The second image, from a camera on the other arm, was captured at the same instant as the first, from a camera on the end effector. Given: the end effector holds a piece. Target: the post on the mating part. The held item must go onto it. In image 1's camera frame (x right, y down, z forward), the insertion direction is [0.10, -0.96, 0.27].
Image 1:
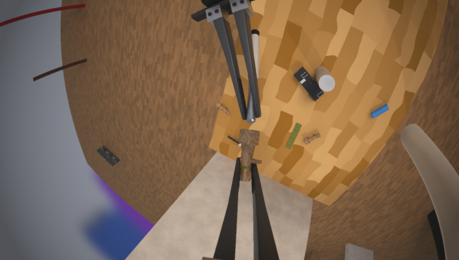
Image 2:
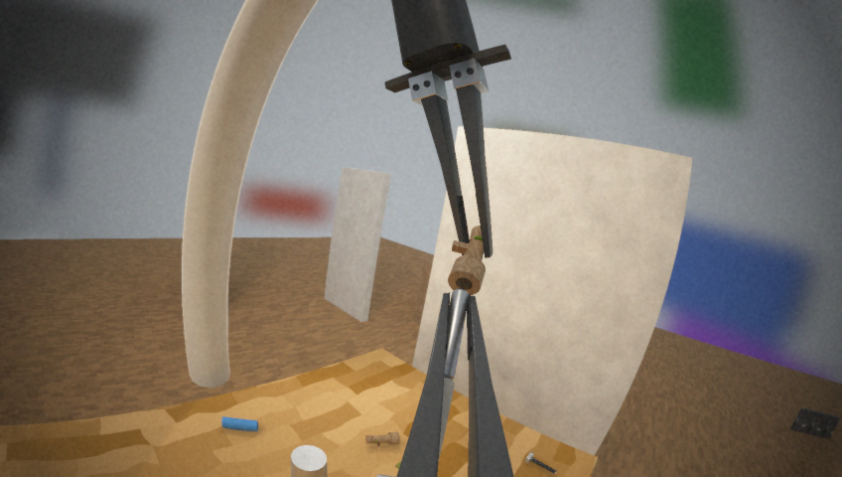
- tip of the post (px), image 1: (250, 122)

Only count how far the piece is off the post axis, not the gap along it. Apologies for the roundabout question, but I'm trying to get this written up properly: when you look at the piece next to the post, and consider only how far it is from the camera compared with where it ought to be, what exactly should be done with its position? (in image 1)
Move it closer to the camera

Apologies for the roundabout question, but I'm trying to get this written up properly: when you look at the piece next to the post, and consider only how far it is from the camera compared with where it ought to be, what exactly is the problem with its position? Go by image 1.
It's too far from the camera

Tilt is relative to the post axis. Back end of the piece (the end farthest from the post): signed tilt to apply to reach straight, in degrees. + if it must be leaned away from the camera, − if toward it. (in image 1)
-14°
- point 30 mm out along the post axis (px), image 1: (248, 154)
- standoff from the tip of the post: 6 mm
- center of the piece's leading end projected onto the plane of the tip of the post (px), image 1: (250, 123)
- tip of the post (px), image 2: (461, 291)
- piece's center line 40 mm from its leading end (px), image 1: (244, 171)
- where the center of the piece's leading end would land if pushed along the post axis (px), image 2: (462, 293)
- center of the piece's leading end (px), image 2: (464, 283)

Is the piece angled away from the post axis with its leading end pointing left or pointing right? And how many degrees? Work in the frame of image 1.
right, 3°

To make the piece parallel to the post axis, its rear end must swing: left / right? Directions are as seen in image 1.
right
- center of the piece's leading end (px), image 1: (250, 130)
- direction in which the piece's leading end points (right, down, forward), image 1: [0.12, -0.99, 0.04]
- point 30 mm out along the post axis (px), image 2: (468, 248)
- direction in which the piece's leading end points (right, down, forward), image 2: [-0.33, 0.59, -0.74]
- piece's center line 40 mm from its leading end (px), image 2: (478, 241)

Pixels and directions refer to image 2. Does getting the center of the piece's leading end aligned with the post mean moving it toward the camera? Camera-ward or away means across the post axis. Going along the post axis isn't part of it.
yes

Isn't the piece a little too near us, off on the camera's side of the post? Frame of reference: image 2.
No

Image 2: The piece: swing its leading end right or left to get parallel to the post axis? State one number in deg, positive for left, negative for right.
-7

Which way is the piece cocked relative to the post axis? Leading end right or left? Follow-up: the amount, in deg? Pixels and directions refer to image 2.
left, 7°

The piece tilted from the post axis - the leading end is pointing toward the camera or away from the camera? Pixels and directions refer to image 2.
toward

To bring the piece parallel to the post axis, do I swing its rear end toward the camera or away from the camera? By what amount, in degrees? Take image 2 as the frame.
toward, 12°
